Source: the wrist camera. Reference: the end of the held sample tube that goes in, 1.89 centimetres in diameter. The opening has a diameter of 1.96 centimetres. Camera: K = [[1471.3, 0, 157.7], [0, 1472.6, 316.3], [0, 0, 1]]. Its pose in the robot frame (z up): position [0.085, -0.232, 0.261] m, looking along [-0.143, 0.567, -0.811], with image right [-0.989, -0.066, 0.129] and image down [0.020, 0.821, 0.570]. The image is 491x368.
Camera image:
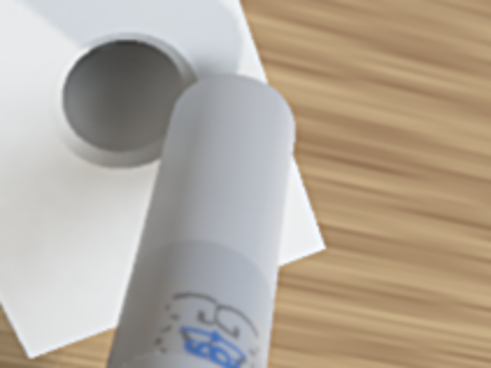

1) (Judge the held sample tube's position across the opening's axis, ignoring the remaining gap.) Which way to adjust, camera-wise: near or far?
Near.

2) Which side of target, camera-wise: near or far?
Far.

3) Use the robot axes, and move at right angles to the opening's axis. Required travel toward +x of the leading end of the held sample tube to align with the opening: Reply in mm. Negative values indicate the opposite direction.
+15.7

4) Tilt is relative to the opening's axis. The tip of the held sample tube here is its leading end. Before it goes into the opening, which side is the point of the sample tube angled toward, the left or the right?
It's angled toward the right.

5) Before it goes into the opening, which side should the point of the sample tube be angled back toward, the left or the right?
It should be angled back toward the left.

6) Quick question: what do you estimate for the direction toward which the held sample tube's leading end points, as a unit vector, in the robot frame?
[-0.26, -0.05, -0.96]

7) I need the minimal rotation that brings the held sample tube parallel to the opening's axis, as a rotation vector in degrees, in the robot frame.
[3, -15, 0]

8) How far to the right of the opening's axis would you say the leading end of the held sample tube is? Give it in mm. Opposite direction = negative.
+14.9
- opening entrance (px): (124, 102)
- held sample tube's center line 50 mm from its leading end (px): (194, 323)
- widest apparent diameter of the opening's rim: 125 px
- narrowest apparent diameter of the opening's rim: 112 px
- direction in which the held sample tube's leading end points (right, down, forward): [0.14, -0.60, 0.79]
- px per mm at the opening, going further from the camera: 5.8
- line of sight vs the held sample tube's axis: 30°

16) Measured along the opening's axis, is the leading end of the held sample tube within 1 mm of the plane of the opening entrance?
no
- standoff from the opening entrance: 8.6 mm
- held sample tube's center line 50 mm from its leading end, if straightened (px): (301, 312)
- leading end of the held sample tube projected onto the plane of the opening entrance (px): (223, 100)
